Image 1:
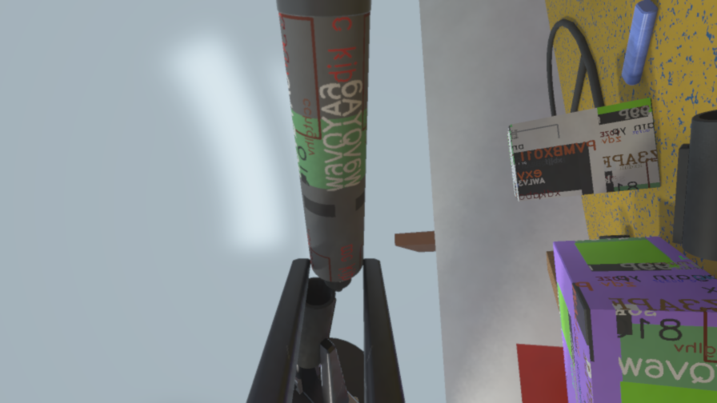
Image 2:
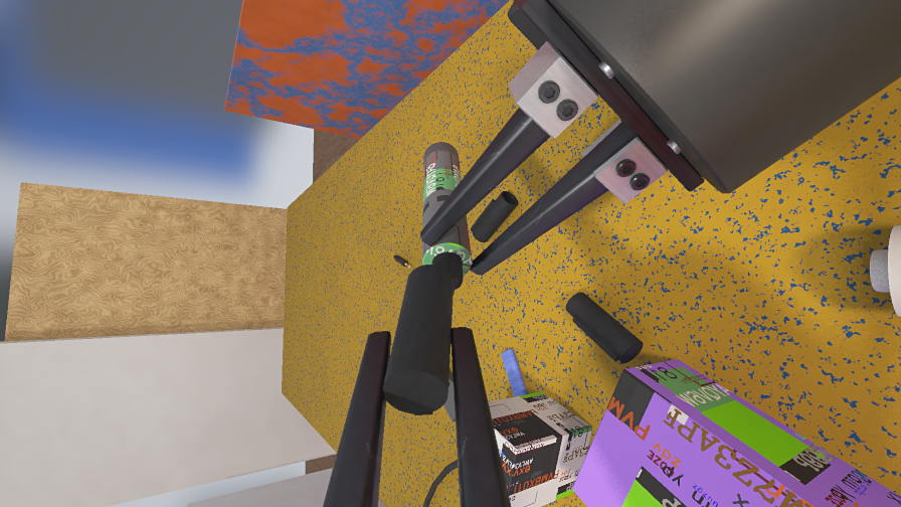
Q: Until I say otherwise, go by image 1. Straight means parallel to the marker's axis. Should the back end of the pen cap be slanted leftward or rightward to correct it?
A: It should be slanted rightward.
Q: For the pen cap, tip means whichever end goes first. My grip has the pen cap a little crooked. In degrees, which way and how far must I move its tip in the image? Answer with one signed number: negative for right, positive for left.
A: 9°
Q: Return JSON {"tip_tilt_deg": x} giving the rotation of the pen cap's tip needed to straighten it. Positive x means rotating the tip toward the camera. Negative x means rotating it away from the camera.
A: {"tip_tilt_deg": 2}
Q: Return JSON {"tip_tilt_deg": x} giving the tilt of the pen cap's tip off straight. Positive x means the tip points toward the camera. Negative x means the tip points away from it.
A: {"tip_tilt_deg": -2}
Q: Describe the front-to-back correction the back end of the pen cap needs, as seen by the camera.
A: Leaning away from the camera
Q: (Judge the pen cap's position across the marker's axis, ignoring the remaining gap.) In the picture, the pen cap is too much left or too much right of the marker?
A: Too much left
